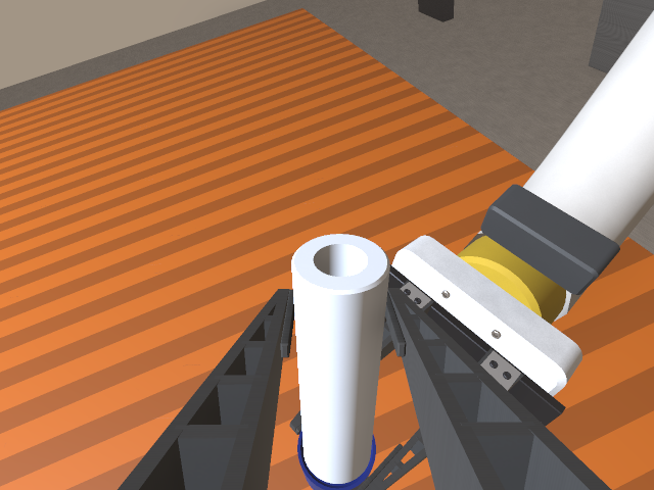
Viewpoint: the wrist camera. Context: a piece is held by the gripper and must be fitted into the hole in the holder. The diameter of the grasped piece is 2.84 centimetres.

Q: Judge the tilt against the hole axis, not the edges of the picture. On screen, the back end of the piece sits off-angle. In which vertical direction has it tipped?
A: Up
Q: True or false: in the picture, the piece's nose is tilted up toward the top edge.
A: False
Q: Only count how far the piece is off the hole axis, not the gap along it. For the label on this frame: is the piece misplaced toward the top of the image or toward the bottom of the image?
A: Bottom
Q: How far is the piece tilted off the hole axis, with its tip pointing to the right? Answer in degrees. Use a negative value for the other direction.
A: -1
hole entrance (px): (336, 446)
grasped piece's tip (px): (337, 449)
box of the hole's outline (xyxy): [302, 411, 370, 485]
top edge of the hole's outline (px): (335, 411)
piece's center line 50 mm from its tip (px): (338, 372)
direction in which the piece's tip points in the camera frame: [0.01, 0.82, 0.57]
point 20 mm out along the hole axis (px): (336, 436)
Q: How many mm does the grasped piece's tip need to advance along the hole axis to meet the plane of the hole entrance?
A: Hard to tell from nearly end-on: probably 4 to 26 mm. A look from the side would help.
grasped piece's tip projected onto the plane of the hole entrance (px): (336, 452)
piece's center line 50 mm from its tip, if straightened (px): (337, 419)
